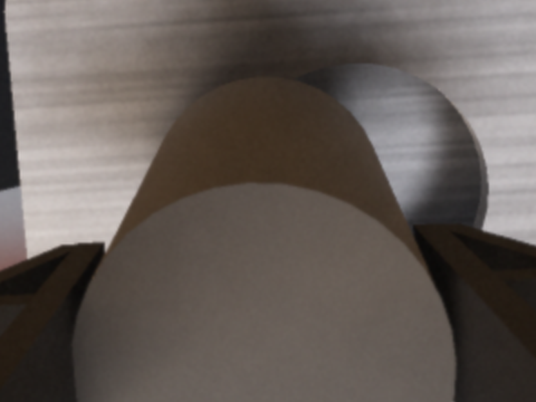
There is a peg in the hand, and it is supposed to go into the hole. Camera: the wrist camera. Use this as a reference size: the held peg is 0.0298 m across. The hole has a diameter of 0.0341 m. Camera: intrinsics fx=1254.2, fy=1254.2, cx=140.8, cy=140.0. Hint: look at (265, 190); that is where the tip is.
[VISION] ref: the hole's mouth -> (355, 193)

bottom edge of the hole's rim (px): (351, 319)
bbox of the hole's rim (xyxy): [224, 63, 487, 319]
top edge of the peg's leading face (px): (267, 76)
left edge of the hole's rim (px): (224, 191)
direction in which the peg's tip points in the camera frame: [0.10, -0.17, 0.98]
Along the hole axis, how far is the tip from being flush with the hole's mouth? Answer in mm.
Unclear when looking along the axis: about 0 to 15 mm. A look from the side would settle it.
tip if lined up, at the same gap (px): (355, 194)
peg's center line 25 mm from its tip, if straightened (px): (270, 237)
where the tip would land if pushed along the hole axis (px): (265, 189)
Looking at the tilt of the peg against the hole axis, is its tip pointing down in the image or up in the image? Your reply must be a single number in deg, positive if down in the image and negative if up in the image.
0
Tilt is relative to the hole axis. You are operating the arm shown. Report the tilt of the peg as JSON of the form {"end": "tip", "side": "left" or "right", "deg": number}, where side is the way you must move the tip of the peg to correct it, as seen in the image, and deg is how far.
{"end": "tip", "side": "left", "deg": 2}
